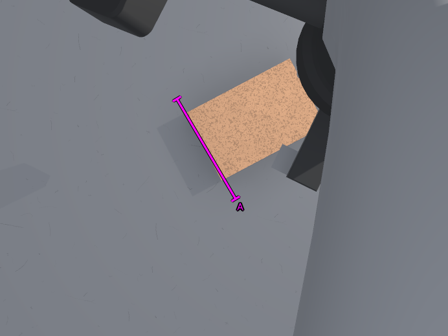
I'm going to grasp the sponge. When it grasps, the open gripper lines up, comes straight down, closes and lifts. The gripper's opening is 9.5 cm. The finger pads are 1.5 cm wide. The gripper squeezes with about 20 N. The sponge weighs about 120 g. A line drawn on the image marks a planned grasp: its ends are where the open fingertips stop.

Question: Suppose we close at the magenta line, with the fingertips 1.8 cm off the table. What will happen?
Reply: It's held firmly, and lifts cleanly.
